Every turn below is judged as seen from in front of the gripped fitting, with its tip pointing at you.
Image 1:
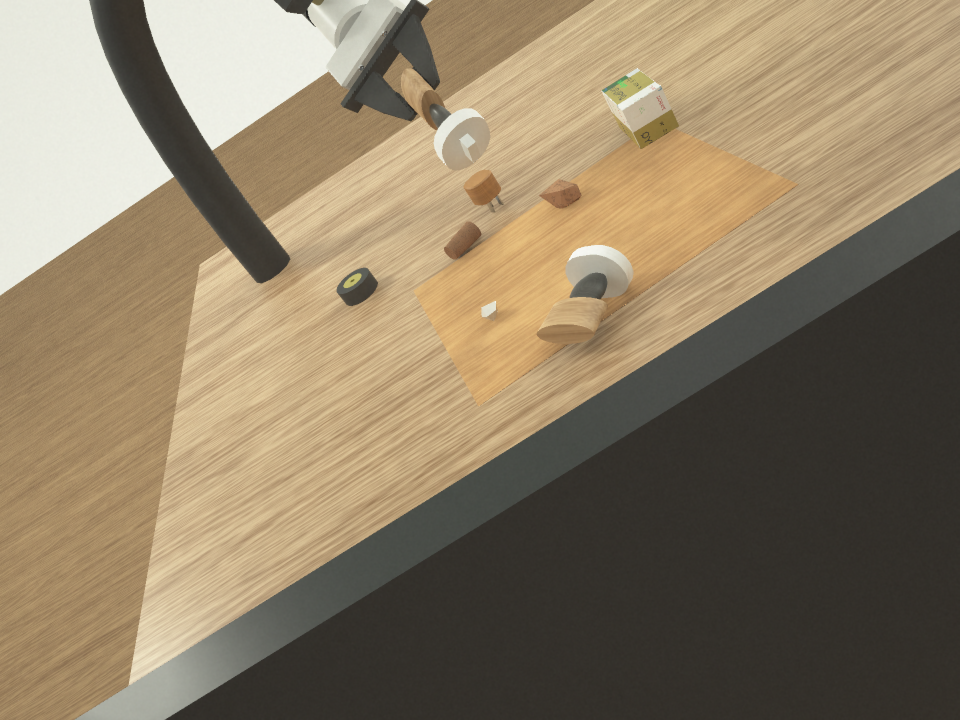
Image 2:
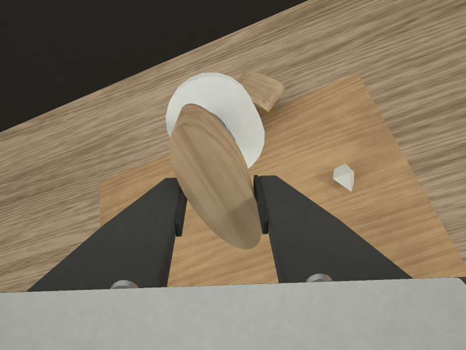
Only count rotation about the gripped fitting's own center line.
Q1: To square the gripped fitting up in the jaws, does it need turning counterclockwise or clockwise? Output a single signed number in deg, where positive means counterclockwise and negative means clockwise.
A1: 27
